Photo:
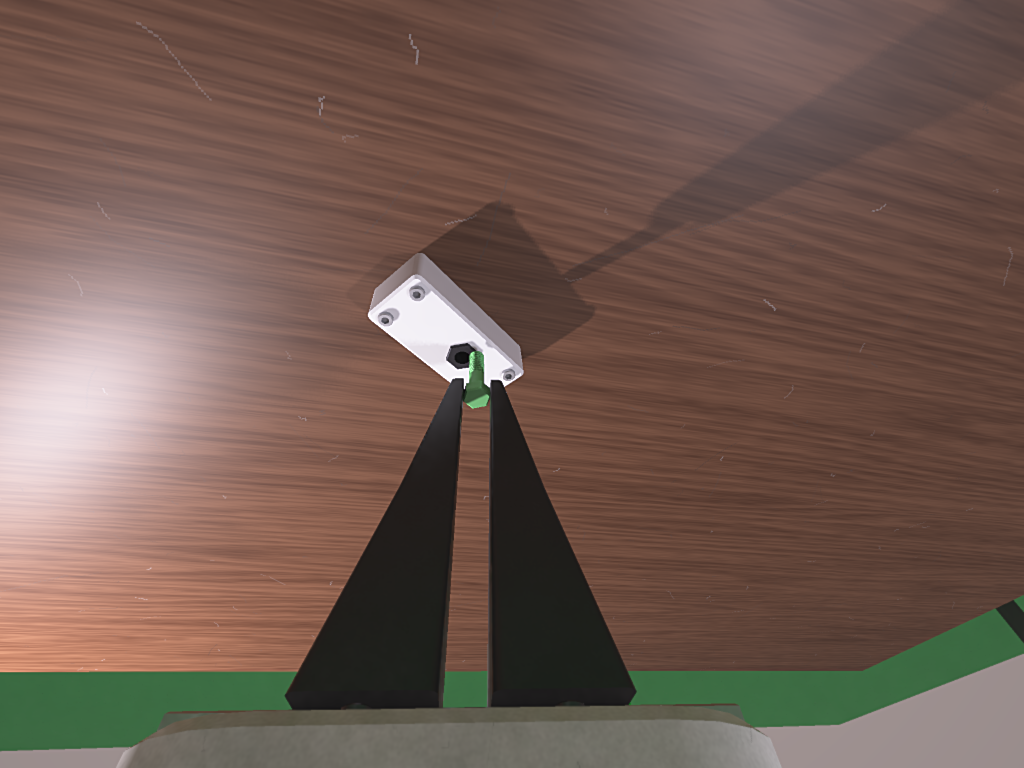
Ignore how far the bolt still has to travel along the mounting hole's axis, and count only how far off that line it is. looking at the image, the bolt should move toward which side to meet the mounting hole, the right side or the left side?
the left side
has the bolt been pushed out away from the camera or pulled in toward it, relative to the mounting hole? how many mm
pulled in toward the camera, 2.6 mm
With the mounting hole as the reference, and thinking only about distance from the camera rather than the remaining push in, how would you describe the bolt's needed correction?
Further from the camera
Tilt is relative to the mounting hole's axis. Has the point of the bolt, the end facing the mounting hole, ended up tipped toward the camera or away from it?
Away from it
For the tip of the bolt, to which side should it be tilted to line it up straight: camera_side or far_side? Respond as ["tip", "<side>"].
["tip", "camera_side"]
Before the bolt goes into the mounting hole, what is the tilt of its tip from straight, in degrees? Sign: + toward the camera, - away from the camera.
-3°
